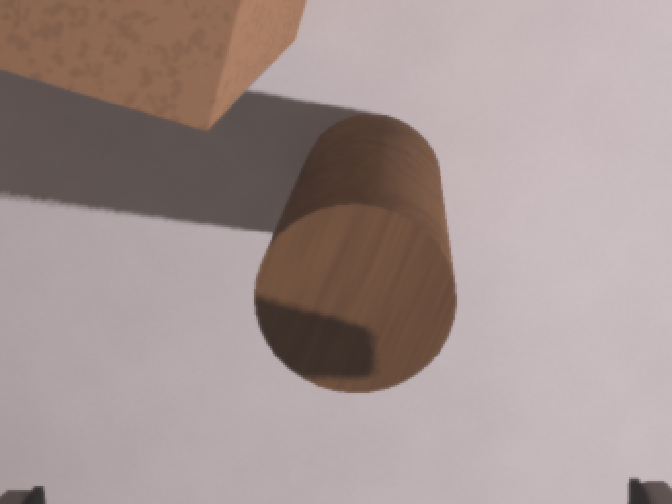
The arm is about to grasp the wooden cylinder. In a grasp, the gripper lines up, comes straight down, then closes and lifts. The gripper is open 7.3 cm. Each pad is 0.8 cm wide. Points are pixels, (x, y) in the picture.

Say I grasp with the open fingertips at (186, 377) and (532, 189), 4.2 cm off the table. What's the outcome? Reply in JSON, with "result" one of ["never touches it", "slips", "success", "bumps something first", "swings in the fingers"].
{"result": "success"}
